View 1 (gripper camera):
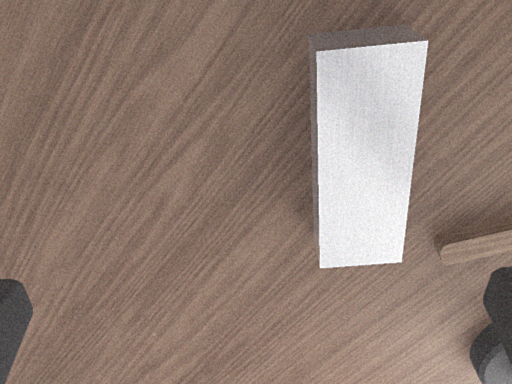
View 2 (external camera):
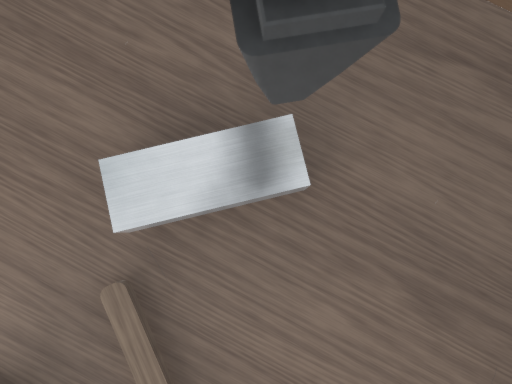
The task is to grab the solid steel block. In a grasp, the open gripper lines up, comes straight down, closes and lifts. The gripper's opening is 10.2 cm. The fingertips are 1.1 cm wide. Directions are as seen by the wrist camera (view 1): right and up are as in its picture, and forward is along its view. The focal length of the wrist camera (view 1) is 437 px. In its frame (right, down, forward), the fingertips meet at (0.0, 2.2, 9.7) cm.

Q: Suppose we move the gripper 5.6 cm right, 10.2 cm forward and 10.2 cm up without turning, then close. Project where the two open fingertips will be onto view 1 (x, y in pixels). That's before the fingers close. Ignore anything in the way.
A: (268, 18) and (491, 13)

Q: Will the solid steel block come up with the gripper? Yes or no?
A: No
